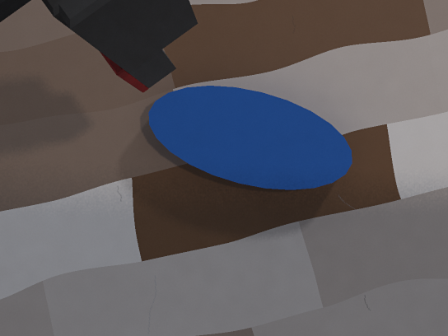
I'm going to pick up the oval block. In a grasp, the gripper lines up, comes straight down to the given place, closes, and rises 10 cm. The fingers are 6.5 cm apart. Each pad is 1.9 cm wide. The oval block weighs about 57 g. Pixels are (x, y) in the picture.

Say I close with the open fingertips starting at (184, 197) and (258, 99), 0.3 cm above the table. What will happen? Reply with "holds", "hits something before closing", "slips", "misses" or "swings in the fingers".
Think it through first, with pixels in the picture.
Way in: a finger hits the oval block at (259, 91).
Answer: hits something before closing
